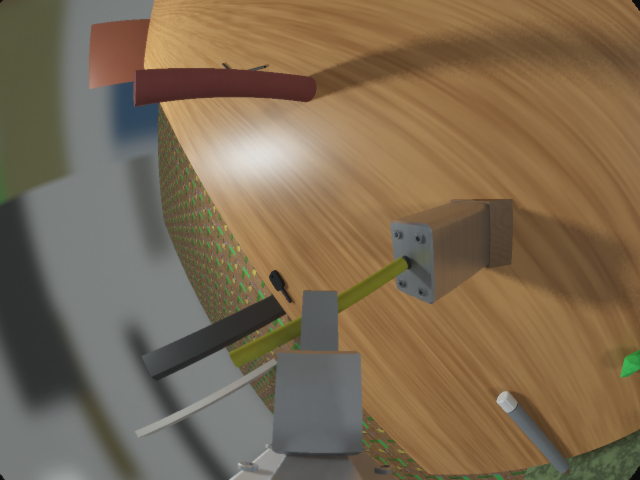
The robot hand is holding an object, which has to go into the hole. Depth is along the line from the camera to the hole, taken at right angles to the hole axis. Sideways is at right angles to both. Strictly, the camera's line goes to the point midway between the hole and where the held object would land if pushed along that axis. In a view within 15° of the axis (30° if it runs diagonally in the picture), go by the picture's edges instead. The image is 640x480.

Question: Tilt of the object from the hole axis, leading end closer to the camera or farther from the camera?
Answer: Closer

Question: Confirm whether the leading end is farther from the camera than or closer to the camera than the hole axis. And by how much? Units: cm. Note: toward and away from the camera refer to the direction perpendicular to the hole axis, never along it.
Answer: Closer, 0.09 cm

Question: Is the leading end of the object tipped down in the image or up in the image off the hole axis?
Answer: Up

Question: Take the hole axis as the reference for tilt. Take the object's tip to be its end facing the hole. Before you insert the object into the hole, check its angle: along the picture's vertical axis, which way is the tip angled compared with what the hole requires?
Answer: Up

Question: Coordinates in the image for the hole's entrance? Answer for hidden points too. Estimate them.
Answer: (406, 262)

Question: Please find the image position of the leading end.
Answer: (402, 263)

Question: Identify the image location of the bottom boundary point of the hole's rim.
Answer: (409, 269)

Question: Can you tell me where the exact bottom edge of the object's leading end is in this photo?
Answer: (406, 269)

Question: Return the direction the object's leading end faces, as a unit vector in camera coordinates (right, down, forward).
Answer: [0.85, -0.41, 0.32]

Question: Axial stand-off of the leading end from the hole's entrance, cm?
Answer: 0.25 cm

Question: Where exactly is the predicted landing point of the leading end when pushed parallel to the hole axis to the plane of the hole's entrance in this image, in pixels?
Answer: (407, 261)
